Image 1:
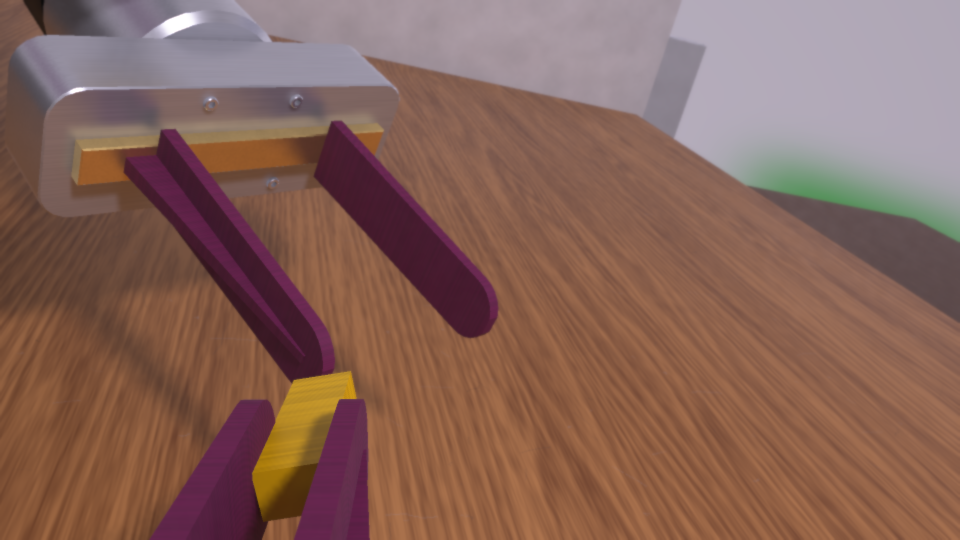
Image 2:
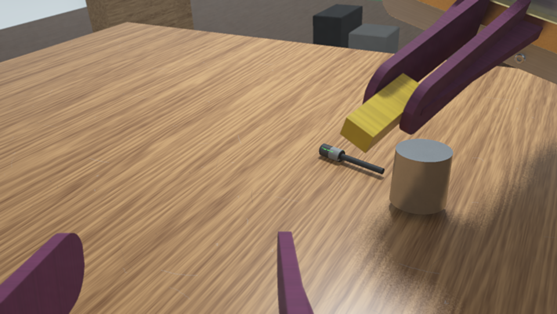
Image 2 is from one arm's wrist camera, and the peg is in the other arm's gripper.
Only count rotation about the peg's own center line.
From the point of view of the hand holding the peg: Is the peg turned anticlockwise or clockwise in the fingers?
Anticlockwise
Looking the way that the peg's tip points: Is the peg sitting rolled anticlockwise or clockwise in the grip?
Anticlockwise
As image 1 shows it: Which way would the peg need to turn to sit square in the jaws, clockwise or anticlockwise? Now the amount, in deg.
9° clockwise
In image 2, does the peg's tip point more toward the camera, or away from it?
Toward
